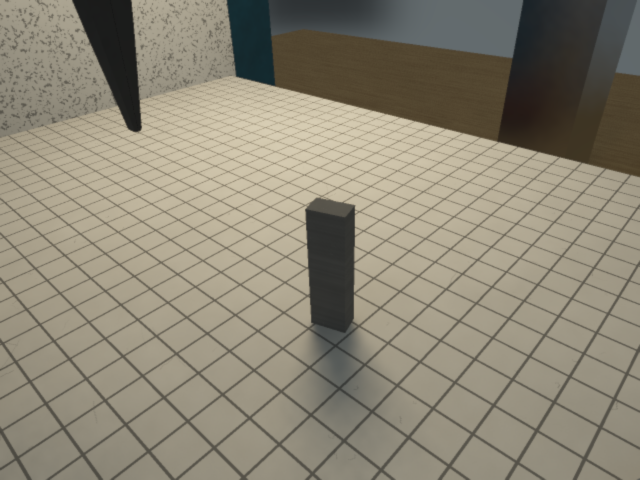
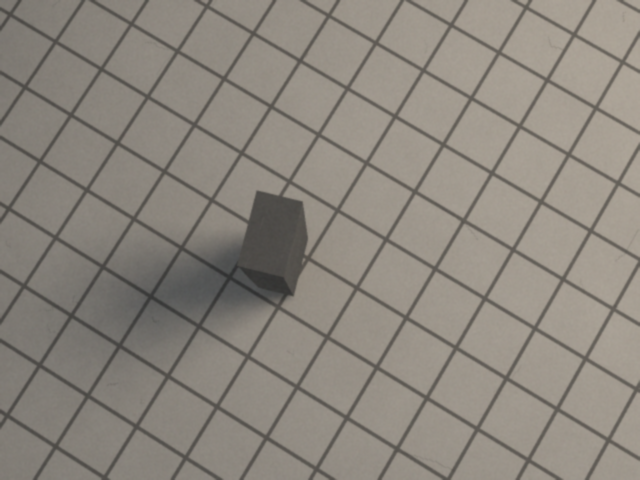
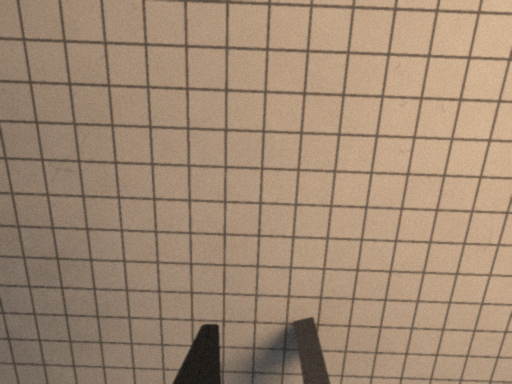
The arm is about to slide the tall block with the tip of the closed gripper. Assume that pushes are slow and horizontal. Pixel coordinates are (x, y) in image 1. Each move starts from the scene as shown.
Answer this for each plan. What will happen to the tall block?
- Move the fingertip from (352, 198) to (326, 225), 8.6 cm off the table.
It starts to tip over.
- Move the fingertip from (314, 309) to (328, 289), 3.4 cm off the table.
It starts to tip over.
